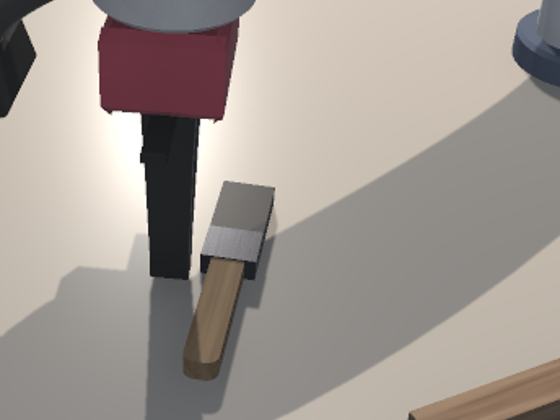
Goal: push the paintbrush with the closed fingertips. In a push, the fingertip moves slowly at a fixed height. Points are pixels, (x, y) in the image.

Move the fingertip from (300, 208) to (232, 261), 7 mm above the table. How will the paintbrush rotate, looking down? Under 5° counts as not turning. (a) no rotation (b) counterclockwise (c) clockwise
b
